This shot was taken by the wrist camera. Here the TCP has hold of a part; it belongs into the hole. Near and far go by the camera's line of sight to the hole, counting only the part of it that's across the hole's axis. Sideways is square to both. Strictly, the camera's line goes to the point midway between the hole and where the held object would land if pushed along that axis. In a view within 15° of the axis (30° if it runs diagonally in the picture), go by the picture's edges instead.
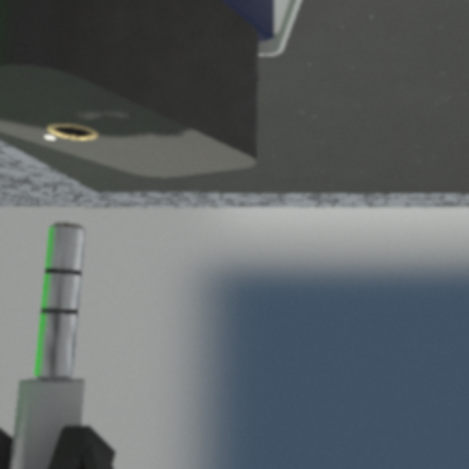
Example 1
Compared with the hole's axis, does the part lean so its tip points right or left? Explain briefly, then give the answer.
Tip at (68, 224)
30 mm back along its center line: (53, 380)
If it were straight, that would be at (58, 380)
The difference has a component of 5.8 px left
At about 6.04 px/mm, that's 5.8 / 6.04 = 1.0 mm
Its tail end leans asin(1.0 / 30) = 2° that way, so its tip points right
Answer: right
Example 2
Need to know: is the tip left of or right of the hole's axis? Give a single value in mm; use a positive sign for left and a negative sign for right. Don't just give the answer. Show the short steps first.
Tip at (68, 224), hole at (73, 131)
Gap along the axis ≈ 19.0 mm
Pushed straight in, it lands at (73, 131)
Its miss has a component of 0.5 px right
Scale that way ≈ 5.69 px/mm
Offset = 0.5 / 5.69 = 0.1 mm
Answer: -0.1
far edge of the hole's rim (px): (72, 136)
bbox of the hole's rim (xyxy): [53, 126, 92, 137]
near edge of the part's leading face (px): (68, 222)
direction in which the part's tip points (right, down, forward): [0.02, -0.99, 0.13]
